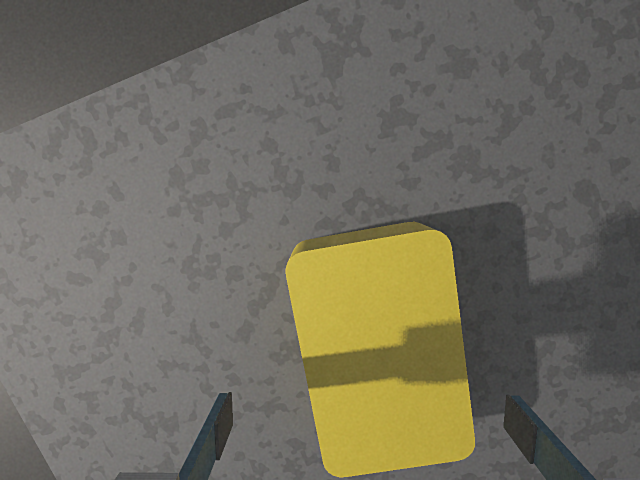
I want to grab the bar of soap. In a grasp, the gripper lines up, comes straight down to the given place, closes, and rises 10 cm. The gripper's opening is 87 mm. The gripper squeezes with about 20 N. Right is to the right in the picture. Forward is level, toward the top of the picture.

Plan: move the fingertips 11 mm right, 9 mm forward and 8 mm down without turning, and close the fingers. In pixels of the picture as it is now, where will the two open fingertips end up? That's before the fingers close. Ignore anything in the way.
(270, 369) and (528, 371)

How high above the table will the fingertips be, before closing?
33 mm

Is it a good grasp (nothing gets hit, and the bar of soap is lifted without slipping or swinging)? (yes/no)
no
